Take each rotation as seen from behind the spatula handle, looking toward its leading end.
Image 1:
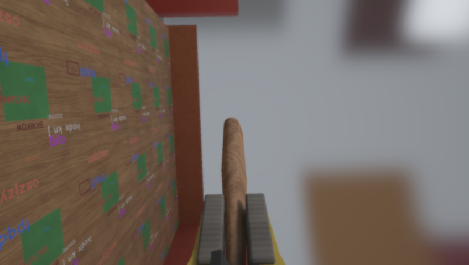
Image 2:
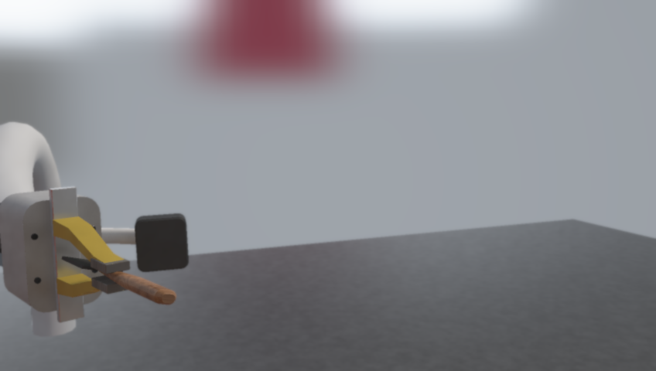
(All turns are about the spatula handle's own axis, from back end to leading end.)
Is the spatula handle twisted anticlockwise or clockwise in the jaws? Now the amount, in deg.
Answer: 17.8° anticlockwise
